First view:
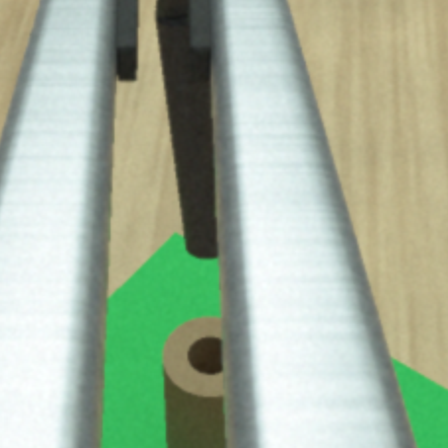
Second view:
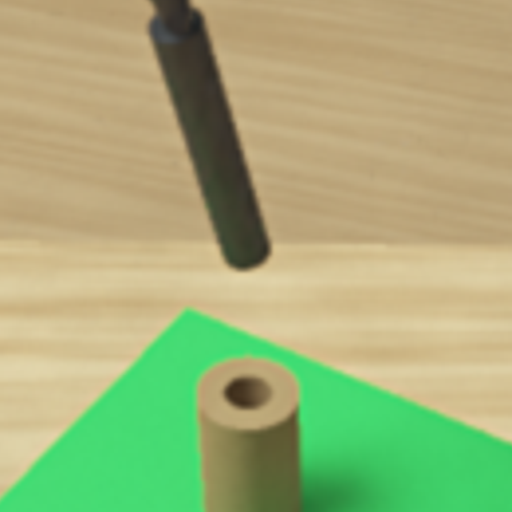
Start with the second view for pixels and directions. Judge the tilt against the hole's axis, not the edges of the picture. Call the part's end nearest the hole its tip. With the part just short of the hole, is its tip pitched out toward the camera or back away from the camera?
Back away from the camera

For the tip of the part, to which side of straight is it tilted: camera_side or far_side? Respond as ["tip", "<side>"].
["tip", "far_side"]

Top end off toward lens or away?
toward

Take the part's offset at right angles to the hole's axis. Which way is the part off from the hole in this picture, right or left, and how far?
Right, 1 mm

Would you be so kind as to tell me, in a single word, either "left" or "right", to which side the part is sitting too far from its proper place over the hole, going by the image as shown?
right

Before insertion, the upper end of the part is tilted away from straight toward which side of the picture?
Left

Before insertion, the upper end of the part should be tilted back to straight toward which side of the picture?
Right
